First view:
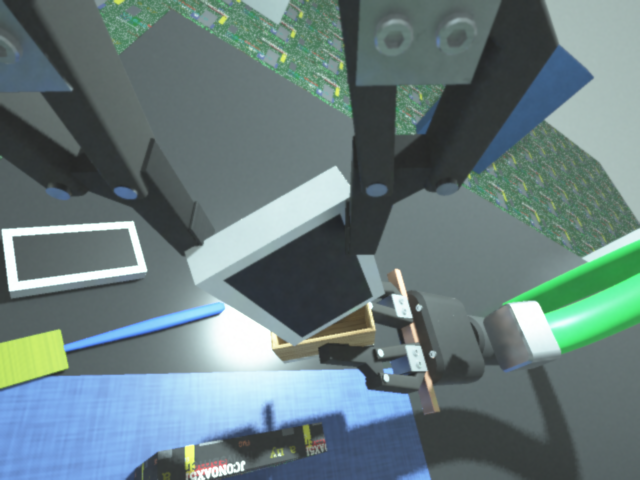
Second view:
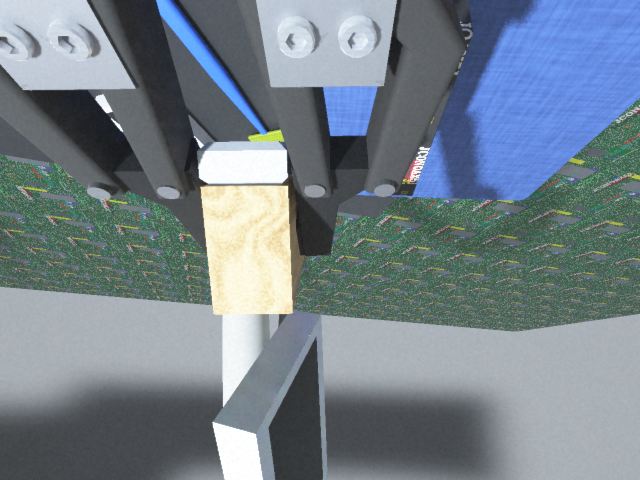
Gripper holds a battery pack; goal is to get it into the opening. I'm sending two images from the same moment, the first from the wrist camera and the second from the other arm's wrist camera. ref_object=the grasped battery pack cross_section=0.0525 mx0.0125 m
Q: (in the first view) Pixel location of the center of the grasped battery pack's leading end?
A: x=334, y=309
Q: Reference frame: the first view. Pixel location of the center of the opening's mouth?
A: x=320, y=323
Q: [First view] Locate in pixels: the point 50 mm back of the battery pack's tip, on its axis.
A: x=306, y=273
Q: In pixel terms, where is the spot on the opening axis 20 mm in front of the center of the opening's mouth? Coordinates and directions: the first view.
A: x=317, y=312
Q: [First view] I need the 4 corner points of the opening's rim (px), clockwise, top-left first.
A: x=272, y=320, x=365, y=302, x=370, y=327, x=274, y=345
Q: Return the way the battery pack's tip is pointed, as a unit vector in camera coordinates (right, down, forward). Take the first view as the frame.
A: [0.23, 0.44, 0.87]
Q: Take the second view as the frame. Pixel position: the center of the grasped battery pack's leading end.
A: x=276, y=358
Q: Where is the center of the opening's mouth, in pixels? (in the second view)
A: x=271, y=272
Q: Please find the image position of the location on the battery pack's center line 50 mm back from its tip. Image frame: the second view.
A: x=287, y=463
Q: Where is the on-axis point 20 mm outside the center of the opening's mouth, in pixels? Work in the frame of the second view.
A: x=274, y=328
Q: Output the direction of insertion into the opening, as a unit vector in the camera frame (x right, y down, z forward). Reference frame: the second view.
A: [-0.01, -0.96, -0.27]
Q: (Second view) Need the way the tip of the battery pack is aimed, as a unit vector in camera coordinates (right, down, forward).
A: [-0.02, -0.91, -0.41]
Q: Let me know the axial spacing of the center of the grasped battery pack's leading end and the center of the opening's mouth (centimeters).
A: 2.6 cm
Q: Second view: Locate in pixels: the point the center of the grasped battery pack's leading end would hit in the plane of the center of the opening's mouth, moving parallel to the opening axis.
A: x=272, y=283
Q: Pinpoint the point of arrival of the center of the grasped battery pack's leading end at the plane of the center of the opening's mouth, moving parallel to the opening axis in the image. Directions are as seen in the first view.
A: x=337, y=323
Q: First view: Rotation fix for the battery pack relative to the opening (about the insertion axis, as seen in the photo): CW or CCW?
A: CW
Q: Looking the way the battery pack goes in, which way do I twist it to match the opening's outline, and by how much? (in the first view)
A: Clockwise, 17.5°
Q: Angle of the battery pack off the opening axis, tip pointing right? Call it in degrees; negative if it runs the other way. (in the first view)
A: 8.8
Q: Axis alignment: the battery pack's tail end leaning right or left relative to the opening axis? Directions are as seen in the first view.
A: left
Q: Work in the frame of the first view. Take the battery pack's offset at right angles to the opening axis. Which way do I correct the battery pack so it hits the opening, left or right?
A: left
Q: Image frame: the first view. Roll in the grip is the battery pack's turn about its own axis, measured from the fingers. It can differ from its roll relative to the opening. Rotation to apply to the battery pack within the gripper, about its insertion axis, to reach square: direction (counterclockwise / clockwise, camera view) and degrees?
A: clockwise, 27.3°
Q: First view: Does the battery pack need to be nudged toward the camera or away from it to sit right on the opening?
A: Away from it
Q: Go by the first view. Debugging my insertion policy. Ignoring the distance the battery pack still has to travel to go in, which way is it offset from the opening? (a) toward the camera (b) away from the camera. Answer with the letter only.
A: a
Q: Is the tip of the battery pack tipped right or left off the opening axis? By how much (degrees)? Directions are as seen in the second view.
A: left, 2.3°
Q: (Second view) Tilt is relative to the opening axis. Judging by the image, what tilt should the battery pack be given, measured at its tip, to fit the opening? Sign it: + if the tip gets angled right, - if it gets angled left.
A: 2.3°
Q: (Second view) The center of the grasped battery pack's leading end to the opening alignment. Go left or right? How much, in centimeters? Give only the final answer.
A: 0.0 cm
